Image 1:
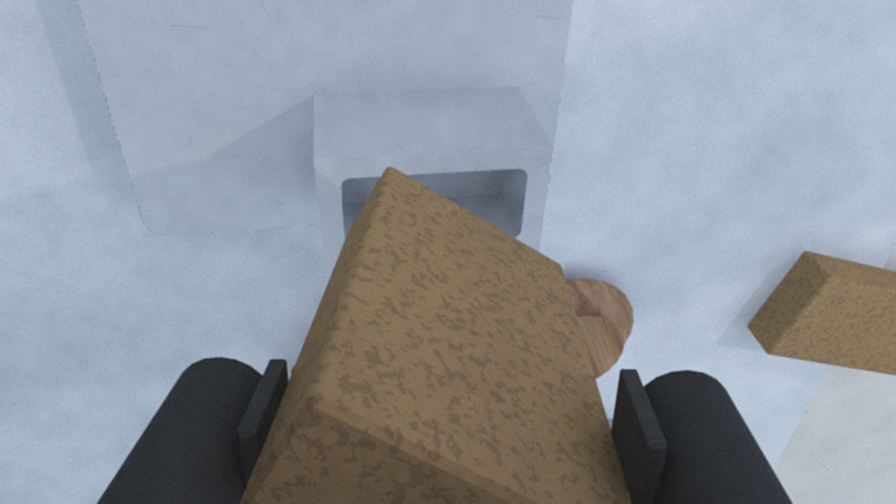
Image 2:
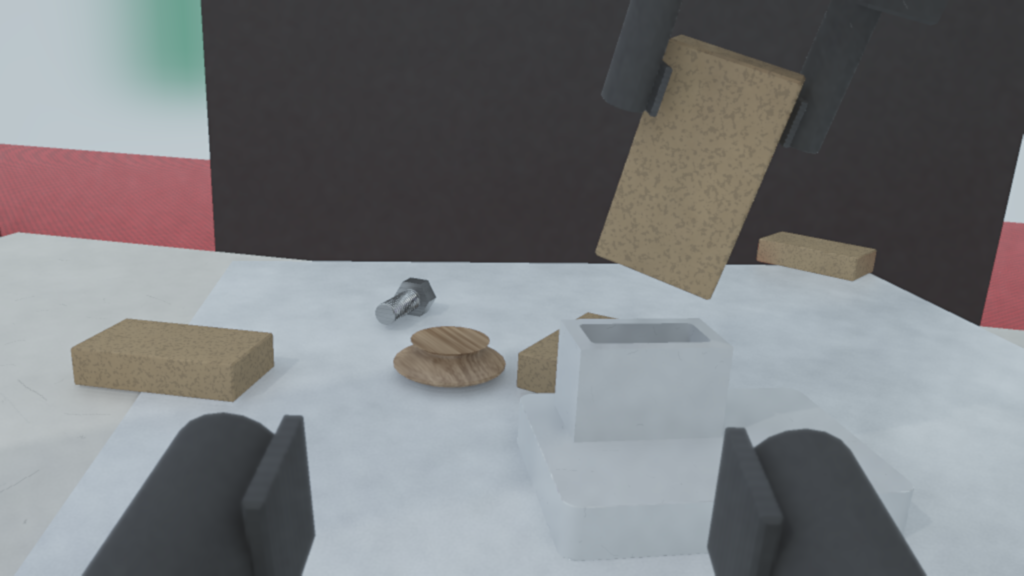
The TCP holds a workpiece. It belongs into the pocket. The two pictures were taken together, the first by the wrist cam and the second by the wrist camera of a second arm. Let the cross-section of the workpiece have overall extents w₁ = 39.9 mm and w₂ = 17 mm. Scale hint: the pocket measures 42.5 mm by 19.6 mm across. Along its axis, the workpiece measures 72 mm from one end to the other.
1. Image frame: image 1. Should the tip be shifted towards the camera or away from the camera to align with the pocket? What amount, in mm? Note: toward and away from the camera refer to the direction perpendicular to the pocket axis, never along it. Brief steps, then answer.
Image 1: tip at (455, 249), pocket at (435, 210)
Image 2: tip at (656, 269), pocket at (644, 332)
Let g be the gap along the axis, d the offset away from image 1's camera, and s the offset to the right in image 1
s ≈ 2.1 mm
In image 1 it looks 8.6 mm out along the axis: 0.56 g + 0.83 d - 0.01 s = 8.6
In image 2 it looks 21.2 mm out along the axis: 0.94 g + 0.27 d - 0.18 s = 21.2
Solving: g = 24.8 mm, d = -6.3 mm
So: away, 6.3 mm

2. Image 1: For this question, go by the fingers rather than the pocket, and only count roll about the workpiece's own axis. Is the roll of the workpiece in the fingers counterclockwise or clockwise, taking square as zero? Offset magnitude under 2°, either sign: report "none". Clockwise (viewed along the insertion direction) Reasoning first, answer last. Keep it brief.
Across its tip, its midline runs from (370, 201) to (536, 295)
Square in the fingers, that would run from (358, 247) to (552, 252)
So it's rolled about 30° clockwise
So: clockwise

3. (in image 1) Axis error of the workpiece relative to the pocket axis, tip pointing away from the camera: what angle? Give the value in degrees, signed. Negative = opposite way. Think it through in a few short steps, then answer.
If it were straight, the workpiece would be seen about 38° from end-on
It's seen about 24° from end-on
Its rear end leans 38 - 24 = 14° towards the camera, so its tip points away from the camera
So: 14

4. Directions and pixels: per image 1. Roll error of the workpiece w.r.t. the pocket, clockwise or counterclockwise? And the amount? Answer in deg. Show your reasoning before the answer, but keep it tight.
Across its tip, its midline runs from (370, 201) to (536, 295)
Matched to the pocket, that would run from (358, 247) to (553, 251)
So it's rolled about 31° clockwise
So: clockwise, 31°

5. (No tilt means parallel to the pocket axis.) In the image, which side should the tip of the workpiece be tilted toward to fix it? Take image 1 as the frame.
Left

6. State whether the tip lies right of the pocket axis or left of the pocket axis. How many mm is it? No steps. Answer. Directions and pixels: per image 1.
right, 2.1 mm

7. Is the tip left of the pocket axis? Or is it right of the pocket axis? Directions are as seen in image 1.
right
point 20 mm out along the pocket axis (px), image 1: (448, 262)
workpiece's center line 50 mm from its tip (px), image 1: (451, 408)
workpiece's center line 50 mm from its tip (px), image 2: (711, 126)
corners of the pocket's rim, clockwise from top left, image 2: (577, 324), (691, 322), (712, 342), (592, 343)
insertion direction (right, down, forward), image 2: [-0.05, 0.96, 0.29]
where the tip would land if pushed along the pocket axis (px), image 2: (649, 339)
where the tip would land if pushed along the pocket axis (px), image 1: (437, 184)

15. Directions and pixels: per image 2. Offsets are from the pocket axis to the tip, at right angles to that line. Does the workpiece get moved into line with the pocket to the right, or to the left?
left

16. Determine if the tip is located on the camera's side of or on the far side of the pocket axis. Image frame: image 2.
camera's side

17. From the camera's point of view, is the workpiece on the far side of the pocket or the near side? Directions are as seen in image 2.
The near side
